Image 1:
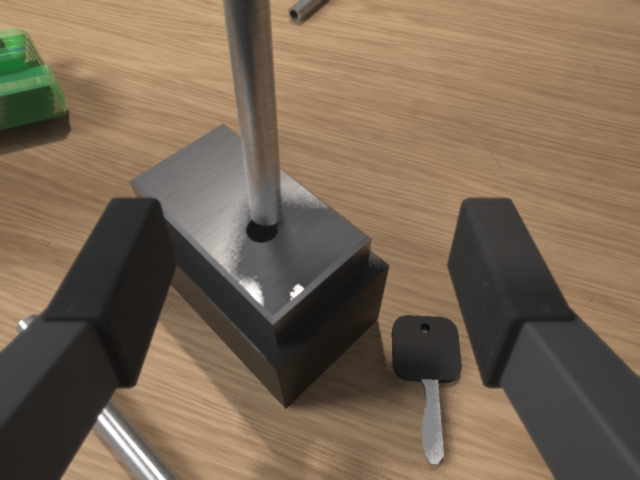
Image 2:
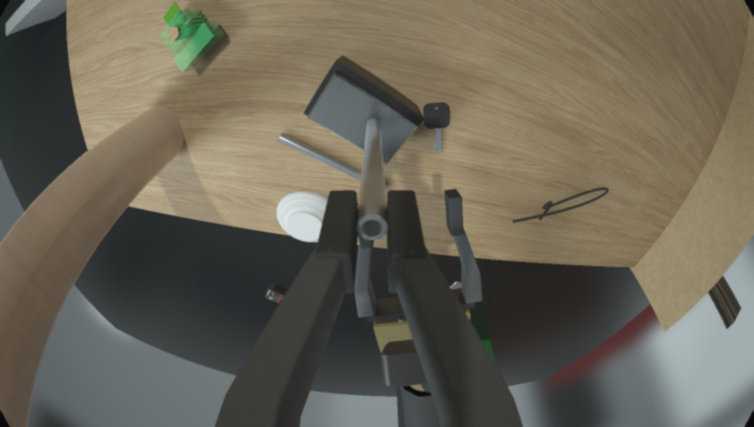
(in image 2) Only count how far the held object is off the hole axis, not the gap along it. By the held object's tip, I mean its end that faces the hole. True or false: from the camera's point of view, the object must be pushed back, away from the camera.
True

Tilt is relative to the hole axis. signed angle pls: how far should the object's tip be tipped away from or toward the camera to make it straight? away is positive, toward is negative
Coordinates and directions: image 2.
-6°

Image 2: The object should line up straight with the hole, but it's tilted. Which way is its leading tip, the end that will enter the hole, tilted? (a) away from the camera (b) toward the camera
a

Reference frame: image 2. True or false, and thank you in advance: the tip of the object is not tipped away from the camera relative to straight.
False
